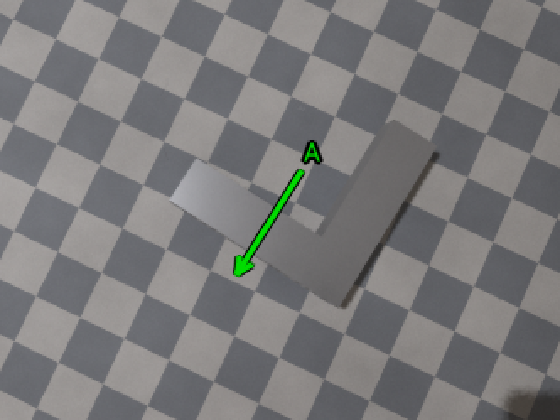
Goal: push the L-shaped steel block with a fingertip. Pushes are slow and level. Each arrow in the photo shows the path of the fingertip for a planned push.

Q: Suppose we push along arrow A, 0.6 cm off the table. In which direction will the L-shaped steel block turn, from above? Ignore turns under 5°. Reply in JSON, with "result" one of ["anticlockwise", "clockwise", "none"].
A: {"result": "anticlockwise"}

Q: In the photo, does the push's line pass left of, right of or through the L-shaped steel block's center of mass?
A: Left of it

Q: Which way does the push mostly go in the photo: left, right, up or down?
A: down

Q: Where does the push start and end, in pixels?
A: From (300, 172) to (237, 272)
